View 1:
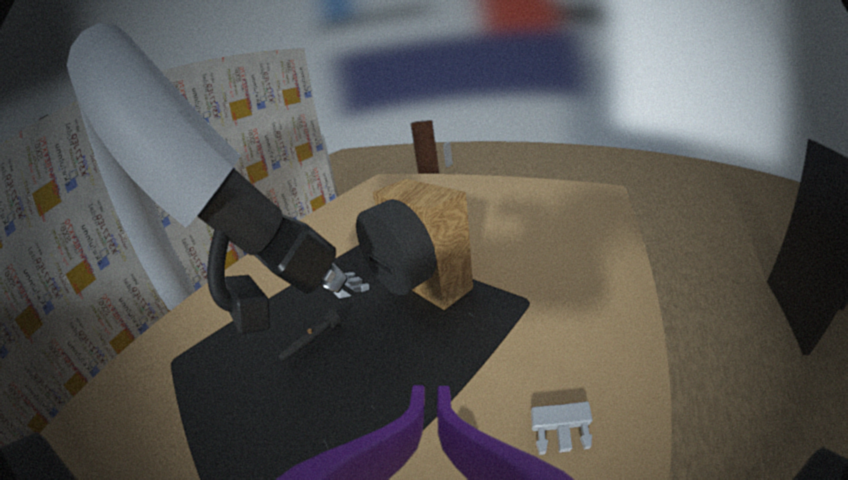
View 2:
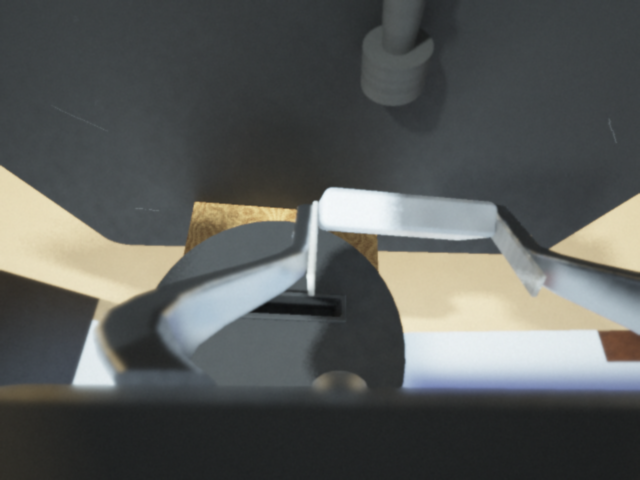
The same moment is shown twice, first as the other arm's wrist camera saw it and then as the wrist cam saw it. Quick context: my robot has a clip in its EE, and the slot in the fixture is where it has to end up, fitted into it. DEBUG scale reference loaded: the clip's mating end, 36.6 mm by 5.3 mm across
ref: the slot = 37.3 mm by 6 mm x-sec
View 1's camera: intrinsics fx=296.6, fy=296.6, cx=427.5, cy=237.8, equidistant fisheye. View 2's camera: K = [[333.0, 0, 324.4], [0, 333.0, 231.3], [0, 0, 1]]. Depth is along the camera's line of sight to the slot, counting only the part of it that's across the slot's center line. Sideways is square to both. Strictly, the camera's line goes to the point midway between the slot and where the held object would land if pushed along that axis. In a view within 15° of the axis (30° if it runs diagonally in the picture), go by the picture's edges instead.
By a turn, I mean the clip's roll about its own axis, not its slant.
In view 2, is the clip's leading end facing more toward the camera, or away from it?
Away
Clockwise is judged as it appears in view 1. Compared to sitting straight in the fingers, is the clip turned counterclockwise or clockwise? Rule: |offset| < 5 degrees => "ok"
ok
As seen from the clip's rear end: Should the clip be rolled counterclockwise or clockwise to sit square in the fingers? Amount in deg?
3 degrees counterclockwise
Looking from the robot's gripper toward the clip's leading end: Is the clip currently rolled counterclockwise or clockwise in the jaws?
Clockwise
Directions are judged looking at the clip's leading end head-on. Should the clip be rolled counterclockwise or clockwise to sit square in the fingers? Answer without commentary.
Clockwise
